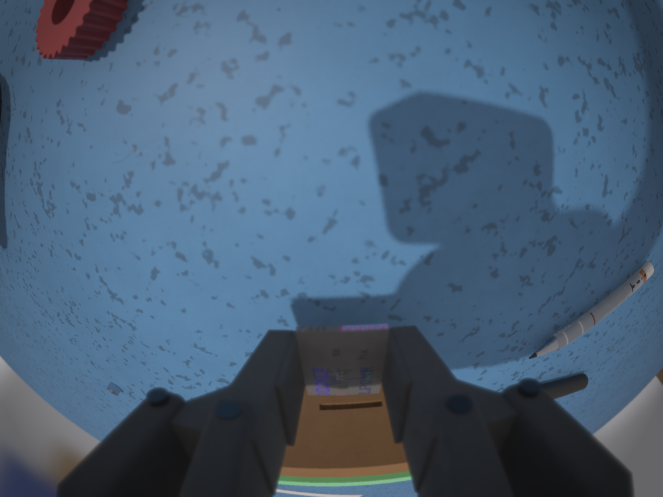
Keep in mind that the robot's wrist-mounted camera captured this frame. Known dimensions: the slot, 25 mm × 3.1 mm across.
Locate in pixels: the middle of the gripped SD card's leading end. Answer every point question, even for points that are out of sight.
(343, 392)
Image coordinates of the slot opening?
(350, 405)
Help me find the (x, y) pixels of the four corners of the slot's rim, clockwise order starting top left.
(319, 403), (381, 399), (382, 406), (319, 410)
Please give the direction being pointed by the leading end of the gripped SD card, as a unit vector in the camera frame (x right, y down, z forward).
[0.04, 0.88, 0.47]
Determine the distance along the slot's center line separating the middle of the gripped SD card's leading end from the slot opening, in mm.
17.4
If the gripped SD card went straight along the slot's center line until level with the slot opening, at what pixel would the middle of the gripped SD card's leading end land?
(346, 414)
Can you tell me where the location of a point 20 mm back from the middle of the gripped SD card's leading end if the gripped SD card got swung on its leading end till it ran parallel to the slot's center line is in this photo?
(338, 357)
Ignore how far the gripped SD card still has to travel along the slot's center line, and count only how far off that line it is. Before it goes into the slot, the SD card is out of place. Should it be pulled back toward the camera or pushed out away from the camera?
Pushed out
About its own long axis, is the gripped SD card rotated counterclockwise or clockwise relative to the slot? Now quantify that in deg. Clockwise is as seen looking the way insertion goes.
0°
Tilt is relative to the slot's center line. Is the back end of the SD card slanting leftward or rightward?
It slants rightward.
